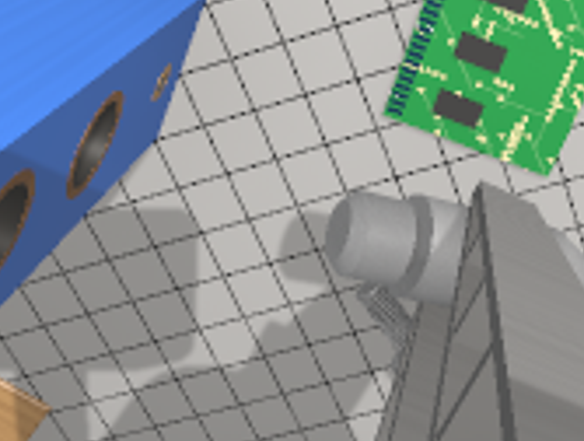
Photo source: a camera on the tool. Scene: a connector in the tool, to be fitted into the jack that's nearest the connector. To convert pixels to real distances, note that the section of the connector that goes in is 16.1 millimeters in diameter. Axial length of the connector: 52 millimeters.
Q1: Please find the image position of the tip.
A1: (337, 230)
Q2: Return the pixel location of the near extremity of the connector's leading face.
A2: (349, 232)
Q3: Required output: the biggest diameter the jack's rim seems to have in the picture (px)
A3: 95 px
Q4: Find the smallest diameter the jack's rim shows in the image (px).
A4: 22 px
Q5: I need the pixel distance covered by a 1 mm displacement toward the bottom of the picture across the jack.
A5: 5.9
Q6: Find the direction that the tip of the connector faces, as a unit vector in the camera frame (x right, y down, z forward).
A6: [-0.83, -0.21, -0.51]
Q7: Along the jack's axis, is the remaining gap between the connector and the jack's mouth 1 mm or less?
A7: No
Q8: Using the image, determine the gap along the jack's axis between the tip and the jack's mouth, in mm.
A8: 43 mm
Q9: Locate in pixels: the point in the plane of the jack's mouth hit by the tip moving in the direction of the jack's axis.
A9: (100, 128)
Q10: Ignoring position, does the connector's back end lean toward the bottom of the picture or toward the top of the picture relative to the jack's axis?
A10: Up
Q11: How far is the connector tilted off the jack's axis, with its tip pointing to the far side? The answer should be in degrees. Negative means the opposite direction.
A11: -19
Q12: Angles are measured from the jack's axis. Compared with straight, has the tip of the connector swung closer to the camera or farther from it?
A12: closer
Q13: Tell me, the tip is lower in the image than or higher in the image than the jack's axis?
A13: Higher
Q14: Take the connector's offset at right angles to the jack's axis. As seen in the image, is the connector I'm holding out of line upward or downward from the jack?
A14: upward
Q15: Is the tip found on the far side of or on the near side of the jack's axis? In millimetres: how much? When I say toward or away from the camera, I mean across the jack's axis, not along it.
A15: Hard to tell from this view: probably between 9 mm to the near side and 2 mm to the far side. A closer look or another angle would help.
